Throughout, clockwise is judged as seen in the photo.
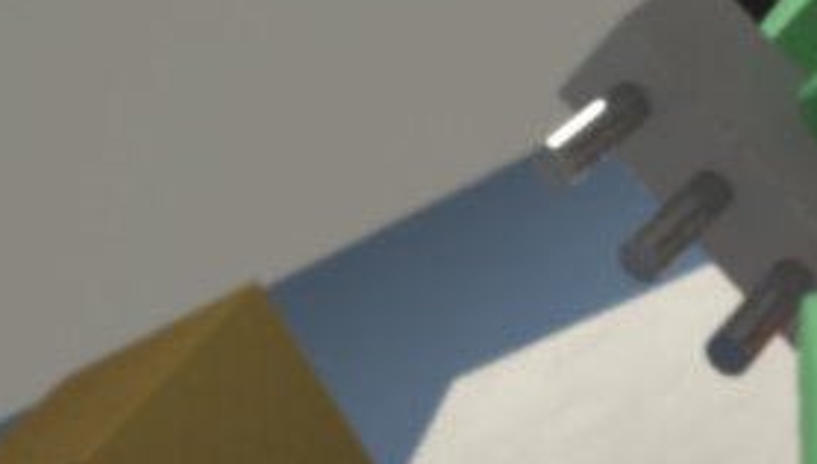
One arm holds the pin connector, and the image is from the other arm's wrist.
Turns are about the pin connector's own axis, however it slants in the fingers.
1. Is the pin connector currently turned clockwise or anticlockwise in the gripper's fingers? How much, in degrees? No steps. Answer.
anticlockwise, 19°
